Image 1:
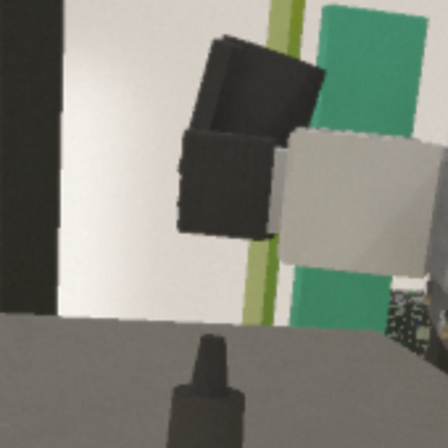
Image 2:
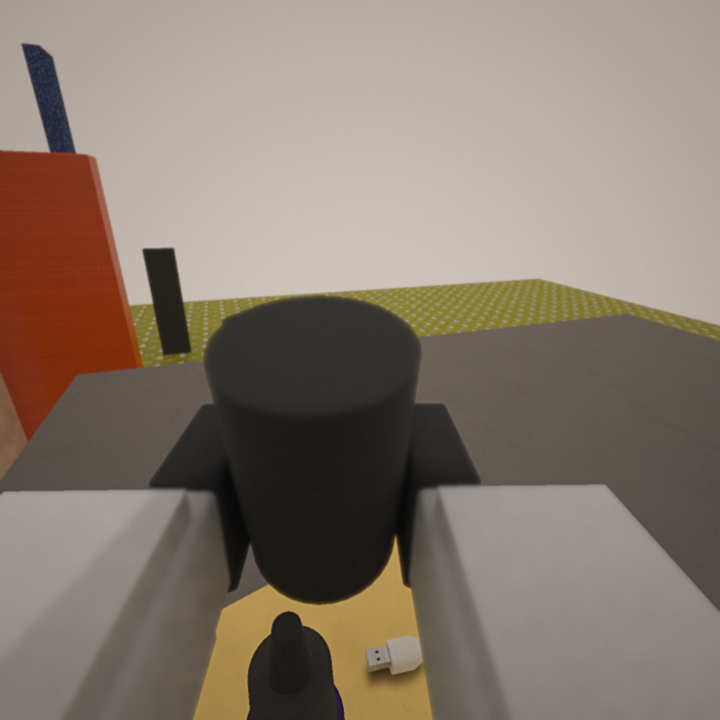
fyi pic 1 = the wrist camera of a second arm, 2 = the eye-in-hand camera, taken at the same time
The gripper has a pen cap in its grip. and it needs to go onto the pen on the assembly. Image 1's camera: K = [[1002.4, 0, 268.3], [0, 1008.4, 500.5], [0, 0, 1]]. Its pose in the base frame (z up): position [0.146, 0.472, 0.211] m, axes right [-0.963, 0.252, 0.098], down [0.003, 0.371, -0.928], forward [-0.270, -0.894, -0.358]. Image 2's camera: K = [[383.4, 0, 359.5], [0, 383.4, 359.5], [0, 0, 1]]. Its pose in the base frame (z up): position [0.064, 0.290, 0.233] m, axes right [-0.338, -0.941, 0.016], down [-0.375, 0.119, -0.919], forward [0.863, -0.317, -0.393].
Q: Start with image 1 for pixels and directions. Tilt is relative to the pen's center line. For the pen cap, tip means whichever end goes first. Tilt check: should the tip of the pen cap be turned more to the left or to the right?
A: right
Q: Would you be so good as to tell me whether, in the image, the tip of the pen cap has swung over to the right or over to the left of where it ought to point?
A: It has swung 12° over to the left.
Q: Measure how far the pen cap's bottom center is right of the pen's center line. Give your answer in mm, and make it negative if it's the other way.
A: 1
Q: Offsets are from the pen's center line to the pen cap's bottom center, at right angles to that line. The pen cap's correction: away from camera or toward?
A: Toward the camera.
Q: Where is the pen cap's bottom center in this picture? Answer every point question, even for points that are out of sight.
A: [225, 222]
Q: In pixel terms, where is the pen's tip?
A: [213, 337]
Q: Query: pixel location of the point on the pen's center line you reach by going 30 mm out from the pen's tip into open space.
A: [226, 172]
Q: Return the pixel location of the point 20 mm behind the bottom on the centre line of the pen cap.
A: [257, 114]
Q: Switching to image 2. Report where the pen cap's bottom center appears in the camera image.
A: [324, 528]
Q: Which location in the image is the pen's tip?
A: [286, 625]
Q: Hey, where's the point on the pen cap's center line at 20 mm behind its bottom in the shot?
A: [319, 425]
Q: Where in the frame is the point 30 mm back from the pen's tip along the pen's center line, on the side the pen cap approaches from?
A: [272, 474]
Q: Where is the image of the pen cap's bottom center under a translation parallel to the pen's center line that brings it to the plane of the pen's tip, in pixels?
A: [327, 624]
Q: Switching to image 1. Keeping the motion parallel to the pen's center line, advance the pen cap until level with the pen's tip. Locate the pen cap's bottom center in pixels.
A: [216, 330]
